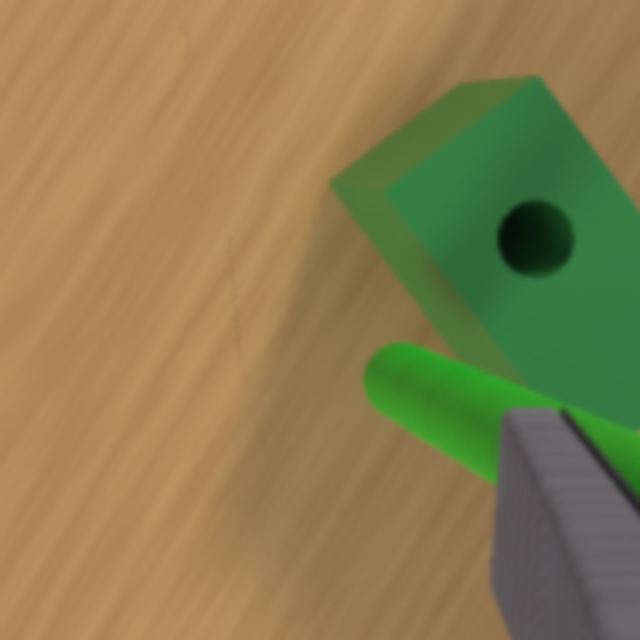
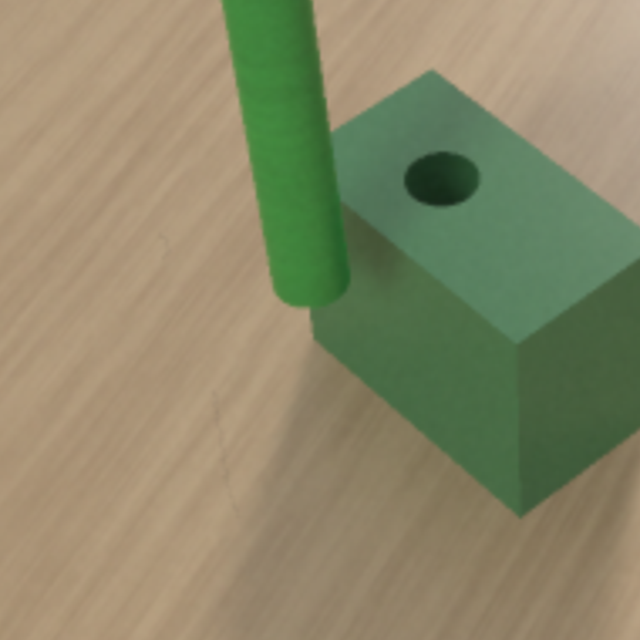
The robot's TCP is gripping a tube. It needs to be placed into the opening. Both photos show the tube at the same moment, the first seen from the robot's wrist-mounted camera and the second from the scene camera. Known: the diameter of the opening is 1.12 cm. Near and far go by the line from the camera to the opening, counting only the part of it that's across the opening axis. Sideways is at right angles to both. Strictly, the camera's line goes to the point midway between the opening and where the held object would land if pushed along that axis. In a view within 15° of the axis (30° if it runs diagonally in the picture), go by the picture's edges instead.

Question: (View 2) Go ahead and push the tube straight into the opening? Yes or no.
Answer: No. Move the tube 19.7 mm right and 19.9 mm farther from the camera. Then slide it straight in.
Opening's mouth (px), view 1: [535, 239]
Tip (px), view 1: [401, 380]
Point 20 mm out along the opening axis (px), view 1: [585, 249]
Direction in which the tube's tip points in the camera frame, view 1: [0.04, 0.04, 1.00]
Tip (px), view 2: [311, 280]
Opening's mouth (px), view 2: [442, 179]
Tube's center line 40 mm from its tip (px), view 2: [275, 54]
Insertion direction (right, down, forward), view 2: [0.01, 0.59, 0.81]
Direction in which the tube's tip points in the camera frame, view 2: [0.03, 0.61, 0.79]
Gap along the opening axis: 2.5 mm
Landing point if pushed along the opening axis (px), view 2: [312, 292]
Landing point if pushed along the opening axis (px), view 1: [397, 378]
